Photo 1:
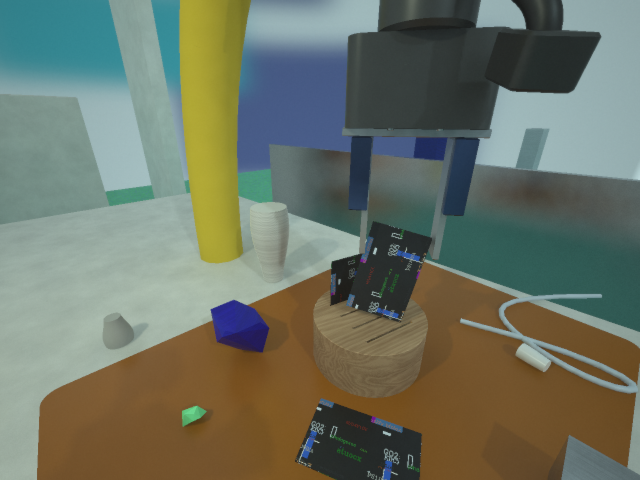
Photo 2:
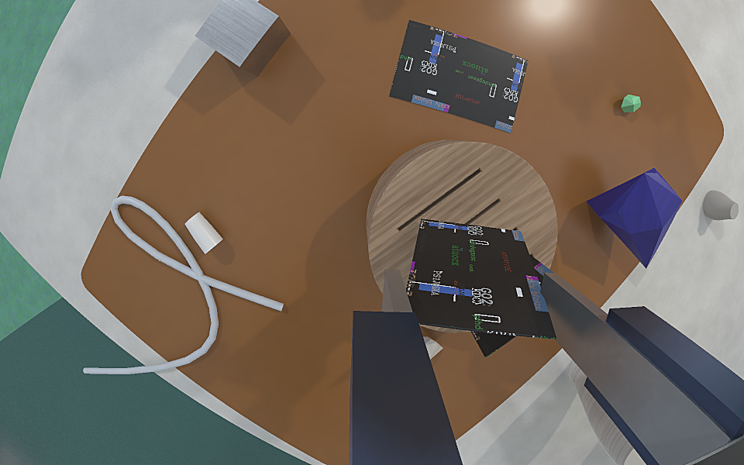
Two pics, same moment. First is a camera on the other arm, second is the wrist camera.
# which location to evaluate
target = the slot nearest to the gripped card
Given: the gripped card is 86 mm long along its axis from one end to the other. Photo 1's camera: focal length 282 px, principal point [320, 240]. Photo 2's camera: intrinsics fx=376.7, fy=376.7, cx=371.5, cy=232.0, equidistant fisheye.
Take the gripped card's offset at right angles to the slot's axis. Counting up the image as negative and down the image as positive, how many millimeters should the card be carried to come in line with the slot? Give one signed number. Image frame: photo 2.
+5 mm

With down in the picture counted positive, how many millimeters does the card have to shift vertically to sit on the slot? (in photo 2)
5 mm

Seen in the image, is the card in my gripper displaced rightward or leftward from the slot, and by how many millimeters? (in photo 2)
Rightward, 4 mm

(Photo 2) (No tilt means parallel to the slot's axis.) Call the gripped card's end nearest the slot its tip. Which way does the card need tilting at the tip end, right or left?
Left

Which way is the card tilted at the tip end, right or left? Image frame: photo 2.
Right

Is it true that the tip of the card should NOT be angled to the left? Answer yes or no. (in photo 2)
no

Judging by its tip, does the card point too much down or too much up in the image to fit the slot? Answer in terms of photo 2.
up

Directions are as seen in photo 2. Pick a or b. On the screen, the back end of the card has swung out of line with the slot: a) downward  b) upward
a

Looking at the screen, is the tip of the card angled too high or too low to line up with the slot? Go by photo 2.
Too high

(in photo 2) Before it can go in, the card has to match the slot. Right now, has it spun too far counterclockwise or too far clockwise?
clockwise

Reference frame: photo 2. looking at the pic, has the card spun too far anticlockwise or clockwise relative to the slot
clockwise

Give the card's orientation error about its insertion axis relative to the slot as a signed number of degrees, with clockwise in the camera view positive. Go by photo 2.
40.1°
